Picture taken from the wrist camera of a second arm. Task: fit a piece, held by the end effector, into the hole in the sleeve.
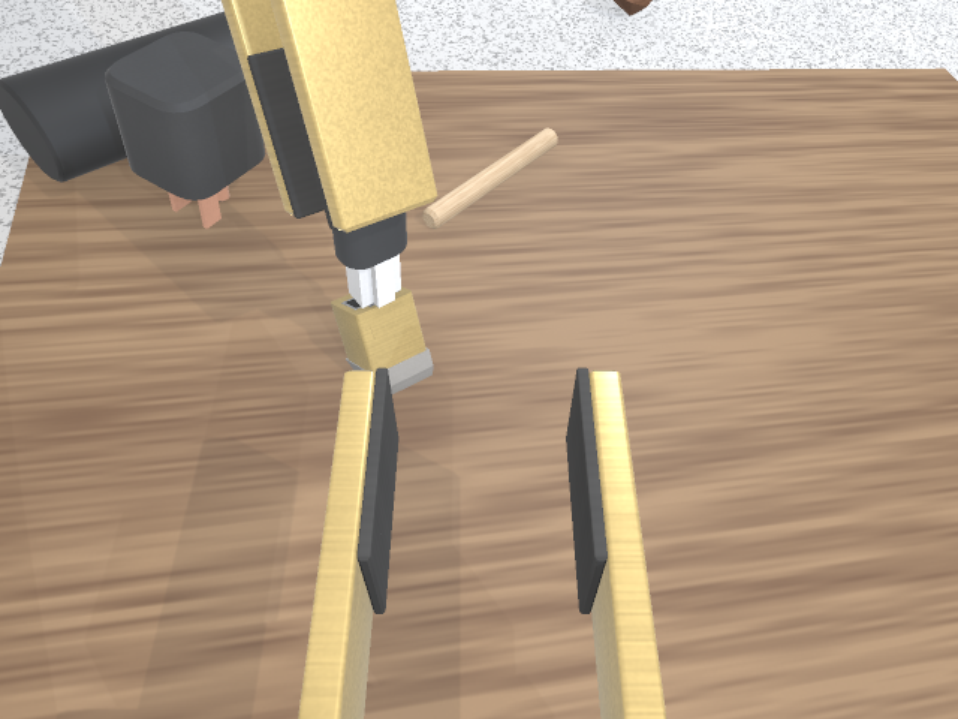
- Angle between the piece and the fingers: 28°
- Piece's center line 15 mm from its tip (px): (371, 248)
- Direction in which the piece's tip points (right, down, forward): [-0.05, 0.63, 0.77]
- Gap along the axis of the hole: 2.7 mm
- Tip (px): (375, 291)
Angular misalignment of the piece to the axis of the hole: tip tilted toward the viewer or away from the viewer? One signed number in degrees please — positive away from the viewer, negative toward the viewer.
27
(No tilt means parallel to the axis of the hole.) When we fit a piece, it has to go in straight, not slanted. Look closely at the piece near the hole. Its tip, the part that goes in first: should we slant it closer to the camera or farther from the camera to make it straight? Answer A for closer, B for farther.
A
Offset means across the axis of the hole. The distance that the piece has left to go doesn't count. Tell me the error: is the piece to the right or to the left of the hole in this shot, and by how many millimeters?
To the right, 1.6 millimeters
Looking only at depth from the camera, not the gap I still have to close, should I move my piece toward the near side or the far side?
Toward the far side.
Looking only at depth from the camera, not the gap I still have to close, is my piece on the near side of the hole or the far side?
It's on the near side.
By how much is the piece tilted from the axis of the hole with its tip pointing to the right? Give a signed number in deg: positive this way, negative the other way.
-7
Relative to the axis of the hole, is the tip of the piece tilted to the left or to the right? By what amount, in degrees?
7° left
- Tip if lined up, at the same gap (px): (367, 287)
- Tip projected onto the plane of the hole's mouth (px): (378, 301)
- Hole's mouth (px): (370, 296)
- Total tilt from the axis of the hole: 28°
